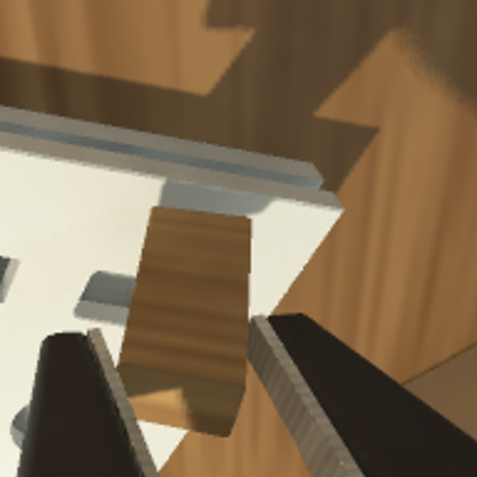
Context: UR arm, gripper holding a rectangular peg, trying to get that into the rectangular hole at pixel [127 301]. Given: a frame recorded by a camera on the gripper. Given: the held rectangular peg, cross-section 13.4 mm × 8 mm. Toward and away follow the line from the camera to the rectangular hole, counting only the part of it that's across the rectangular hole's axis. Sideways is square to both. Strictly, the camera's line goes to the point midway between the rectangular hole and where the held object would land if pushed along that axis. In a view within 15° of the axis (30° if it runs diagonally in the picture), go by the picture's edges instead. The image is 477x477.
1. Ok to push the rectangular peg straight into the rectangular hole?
No. Swing the rectangular peg's tail end 15 degrees right and 12 degrees away from the camera, pivoting on its tip. Twist it 14 degrees clockwise, as seen from its tail end. Shift the rectangular peg 12.2 mm left and 12.7 mm away from the camera. Then push it straight in.
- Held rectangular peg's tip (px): (195, 236)
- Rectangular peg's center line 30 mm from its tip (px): (179, 360)
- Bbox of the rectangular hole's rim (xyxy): [71, 269, 186, 331]
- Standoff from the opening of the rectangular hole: 5.9 mm
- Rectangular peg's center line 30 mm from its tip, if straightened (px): (260, 381)
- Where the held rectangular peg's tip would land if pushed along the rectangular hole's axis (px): (185, 213)
